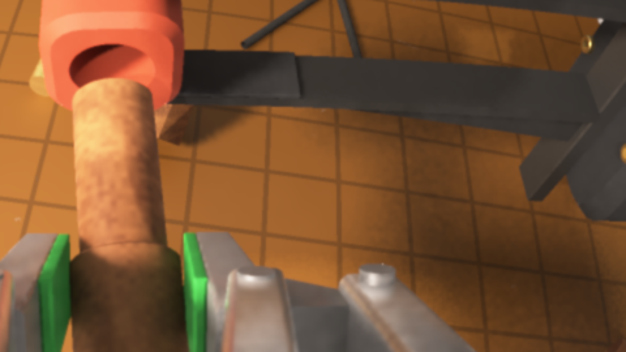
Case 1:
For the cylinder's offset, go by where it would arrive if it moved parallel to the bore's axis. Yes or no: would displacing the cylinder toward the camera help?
No
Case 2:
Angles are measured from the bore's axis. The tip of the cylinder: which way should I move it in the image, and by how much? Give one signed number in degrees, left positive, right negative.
-3°
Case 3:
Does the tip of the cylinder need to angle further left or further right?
Further right
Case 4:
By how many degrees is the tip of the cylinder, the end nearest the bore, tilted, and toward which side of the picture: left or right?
3° to the left
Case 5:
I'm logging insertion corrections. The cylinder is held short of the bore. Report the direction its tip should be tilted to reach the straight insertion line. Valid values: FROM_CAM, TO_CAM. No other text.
FROM_CAM
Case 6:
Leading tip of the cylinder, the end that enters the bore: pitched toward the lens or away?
Toward the lens
